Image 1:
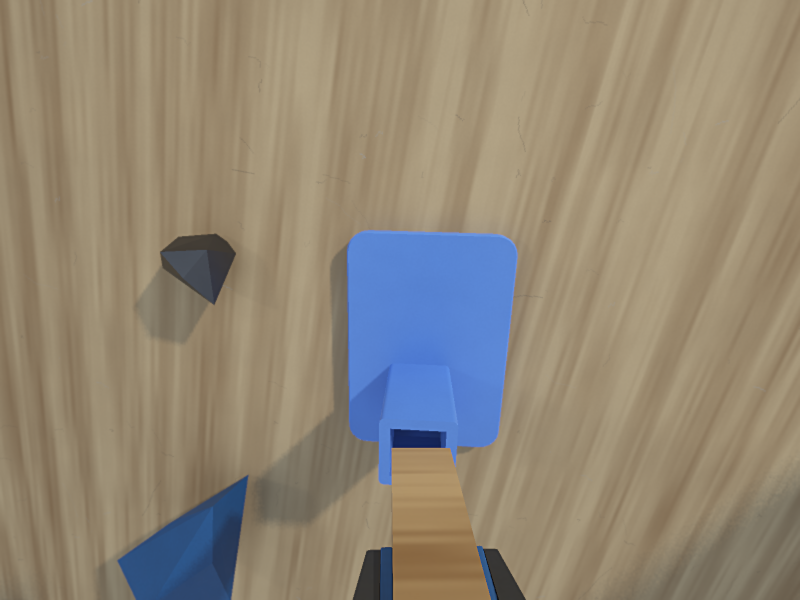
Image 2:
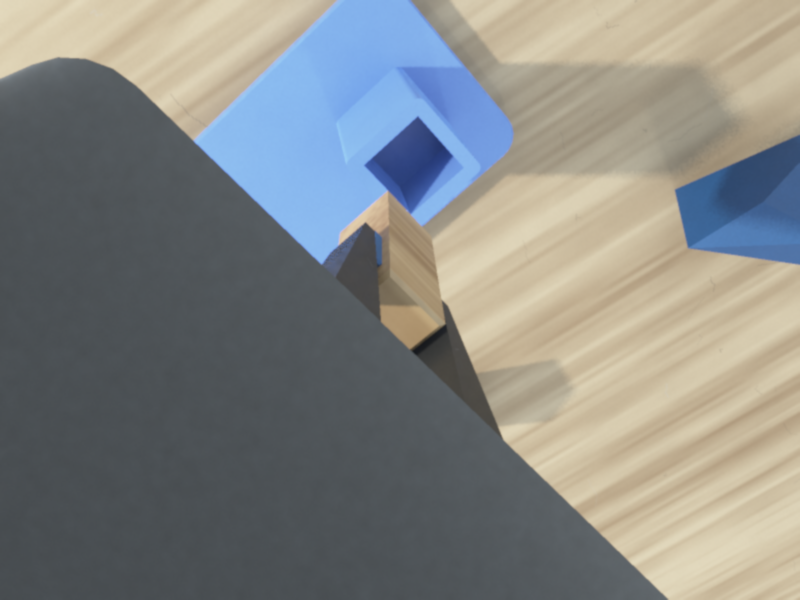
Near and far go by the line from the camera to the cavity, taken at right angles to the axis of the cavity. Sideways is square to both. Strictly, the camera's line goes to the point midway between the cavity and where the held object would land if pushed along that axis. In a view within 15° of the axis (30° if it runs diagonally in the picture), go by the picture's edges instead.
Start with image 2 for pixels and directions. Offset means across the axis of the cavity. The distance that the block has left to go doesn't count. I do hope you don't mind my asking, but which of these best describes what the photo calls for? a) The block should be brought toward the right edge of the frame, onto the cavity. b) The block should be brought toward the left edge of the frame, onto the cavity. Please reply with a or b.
a
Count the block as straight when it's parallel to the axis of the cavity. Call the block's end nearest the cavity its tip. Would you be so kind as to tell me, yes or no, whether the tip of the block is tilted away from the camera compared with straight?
Yes
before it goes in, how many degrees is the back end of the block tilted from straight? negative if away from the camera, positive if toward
+3°
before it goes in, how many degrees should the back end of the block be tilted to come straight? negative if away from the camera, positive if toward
-3°
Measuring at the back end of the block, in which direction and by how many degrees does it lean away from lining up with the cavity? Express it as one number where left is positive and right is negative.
+5°
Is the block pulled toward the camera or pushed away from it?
pushed
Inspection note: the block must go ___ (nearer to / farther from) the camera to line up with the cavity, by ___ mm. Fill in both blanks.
Nearer to, 4.2 mm
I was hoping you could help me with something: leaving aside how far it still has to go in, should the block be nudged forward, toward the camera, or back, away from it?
forward
